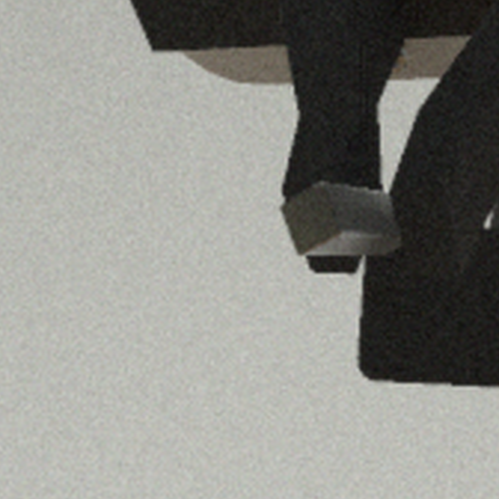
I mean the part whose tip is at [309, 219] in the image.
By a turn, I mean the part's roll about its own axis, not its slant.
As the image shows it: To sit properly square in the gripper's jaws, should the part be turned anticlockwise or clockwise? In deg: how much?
26° clockwise
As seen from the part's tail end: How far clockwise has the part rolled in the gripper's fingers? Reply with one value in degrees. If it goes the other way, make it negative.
26
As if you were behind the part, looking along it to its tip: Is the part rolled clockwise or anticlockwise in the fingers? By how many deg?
26° clockwise
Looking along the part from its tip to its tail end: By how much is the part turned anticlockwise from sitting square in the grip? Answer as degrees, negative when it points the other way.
26
